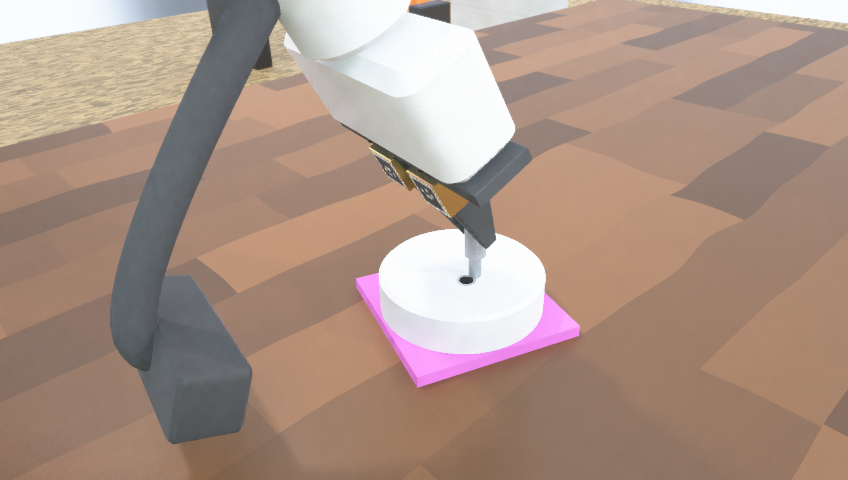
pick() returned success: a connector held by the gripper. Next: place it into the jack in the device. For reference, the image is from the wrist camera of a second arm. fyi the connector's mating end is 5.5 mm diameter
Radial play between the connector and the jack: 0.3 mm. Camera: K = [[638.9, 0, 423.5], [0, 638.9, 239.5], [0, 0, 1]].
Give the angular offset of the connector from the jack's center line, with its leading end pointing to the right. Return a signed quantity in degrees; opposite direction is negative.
0
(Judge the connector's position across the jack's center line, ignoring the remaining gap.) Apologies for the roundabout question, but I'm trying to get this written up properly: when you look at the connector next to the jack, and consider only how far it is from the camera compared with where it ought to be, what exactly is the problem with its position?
It's too far from the camera
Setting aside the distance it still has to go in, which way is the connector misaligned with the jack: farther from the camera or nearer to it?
Farther
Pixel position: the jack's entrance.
[466, 280]
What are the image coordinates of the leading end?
[474, 276]
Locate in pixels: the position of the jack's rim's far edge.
[466, 276]
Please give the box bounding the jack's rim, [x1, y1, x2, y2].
[459, 276, 473, 284]
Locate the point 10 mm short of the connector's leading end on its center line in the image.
[475, 256]
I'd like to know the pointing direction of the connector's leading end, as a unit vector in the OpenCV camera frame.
[0.02, 0.88, 0.48]
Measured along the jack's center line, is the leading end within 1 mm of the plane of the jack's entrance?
yes
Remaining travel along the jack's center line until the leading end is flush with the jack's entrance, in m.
0.0002 m
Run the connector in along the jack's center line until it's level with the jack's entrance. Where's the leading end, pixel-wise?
[474, 276]
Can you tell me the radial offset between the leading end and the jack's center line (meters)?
0.0047
